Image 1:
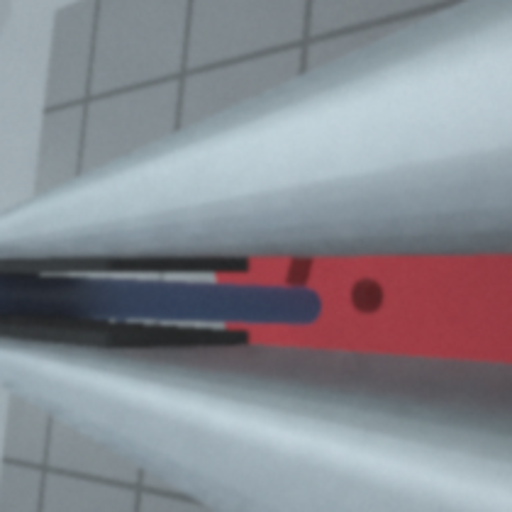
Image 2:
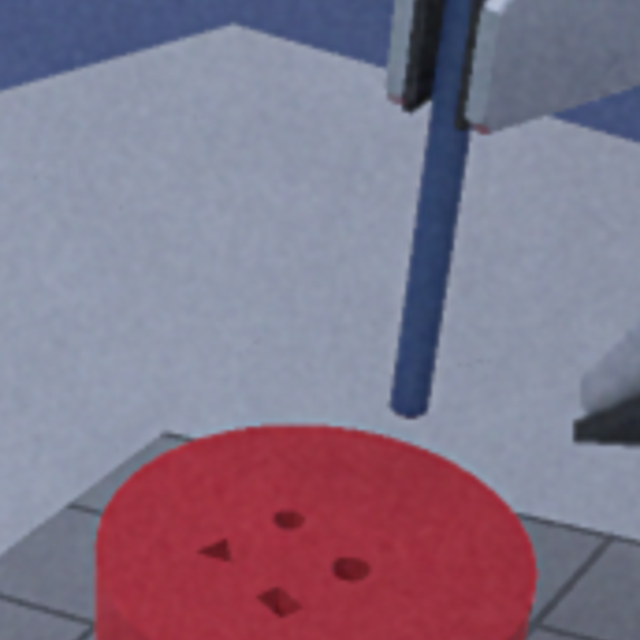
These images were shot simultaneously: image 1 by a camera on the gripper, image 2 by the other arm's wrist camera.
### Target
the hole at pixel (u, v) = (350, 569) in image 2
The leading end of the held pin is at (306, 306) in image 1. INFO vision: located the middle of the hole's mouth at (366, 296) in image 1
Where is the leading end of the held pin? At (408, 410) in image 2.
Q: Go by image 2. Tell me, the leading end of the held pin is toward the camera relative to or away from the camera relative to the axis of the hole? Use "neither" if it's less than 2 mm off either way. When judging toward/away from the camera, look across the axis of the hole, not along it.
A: Away
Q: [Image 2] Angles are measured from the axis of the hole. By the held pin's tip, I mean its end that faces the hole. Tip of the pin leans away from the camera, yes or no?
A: No
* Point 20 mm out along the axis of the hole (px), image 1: (265, 296)
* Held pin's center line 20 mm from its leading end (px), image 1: (201, 302)
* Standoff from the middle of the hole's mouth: 21.7 mm
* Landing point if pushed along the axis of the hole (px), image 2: (389, 542)
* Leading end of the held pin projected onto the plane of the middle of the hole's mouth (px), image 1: (421, 305)
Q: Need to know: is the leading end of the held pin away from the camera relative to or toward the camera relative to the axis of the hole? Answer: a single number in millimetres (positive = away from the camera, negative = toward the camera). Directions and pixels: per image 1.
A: -8.7
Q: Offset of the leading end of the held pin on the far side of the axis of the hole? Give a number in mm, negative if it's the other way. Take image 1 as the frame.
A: -8.7
